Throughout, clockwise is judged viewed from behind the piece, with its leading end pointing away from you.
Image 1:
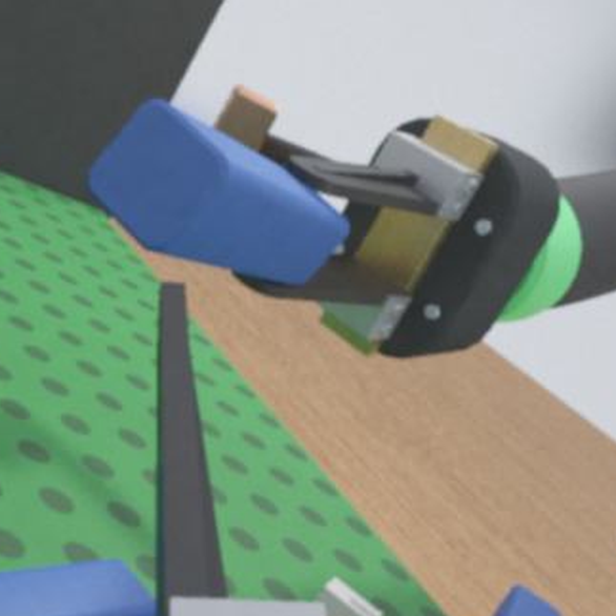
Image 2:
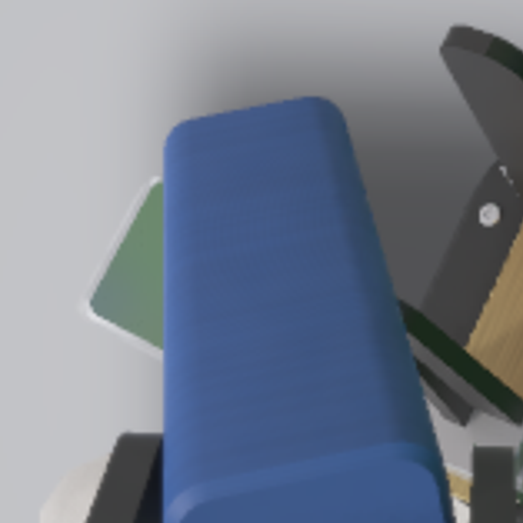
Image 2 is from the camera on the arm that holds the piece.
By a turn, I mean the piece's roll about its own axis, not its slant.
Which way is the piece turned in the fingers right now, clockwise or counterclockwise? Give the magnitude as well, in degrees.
Counterclockwise, 10°
